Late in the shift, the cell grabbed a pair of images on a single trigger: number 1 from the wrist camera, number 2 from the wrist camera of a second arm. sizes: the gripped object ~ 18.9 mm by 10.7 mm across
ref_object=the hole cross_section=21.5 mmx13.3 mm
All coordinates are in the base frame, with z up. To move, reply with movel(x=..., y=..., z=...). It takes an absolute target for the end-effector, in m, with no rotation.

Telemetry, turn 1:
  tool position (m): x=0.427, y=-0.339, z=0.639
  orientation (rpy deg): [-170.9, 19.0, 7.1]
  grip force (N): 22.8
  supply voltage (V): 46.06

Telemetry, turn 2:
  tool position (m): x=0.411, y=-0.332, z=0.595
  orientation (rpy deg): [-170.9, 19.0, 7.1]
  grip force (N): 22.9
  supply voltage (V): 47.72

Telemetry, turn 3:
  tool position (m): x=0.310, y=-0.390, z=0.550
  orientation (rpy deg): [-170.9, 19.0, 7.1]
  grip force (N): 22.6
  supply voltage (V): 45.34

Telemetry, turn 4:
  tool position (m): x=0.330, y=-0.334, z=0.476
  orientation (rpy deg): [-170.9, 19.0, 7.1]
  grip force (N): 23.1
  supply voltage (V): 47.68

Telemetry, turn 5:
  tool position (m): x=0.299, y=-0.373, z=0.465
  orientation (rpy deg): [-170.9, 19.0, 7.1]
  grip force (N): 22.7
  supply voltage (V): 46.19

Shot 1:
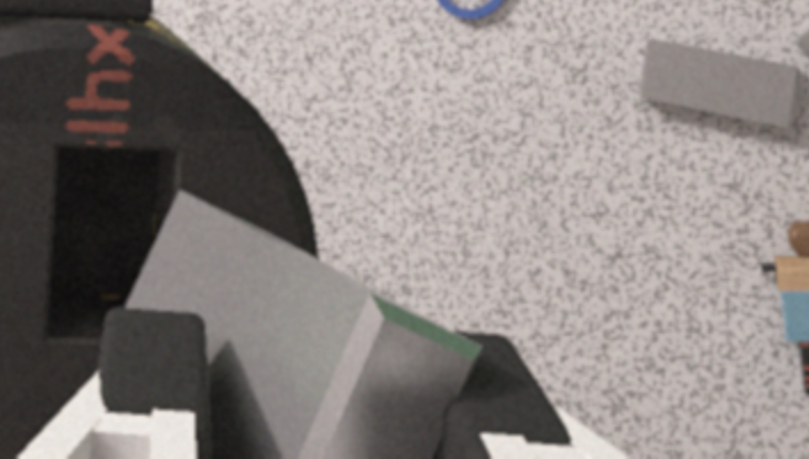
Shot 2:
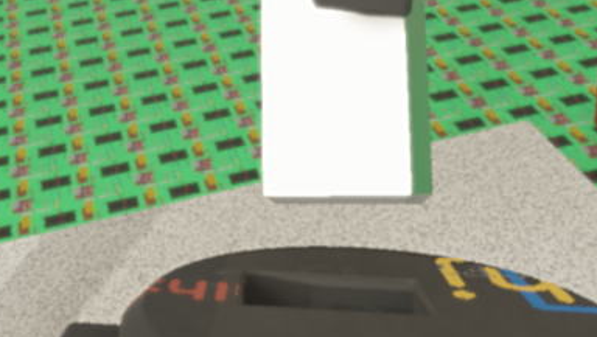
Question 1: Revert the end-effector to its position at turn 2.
movel(x=0.411, y=-0.332, z=0.595)
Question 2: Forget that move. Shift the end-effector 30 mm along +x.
movel(x=0.329, y=-0.373, z=0.465)
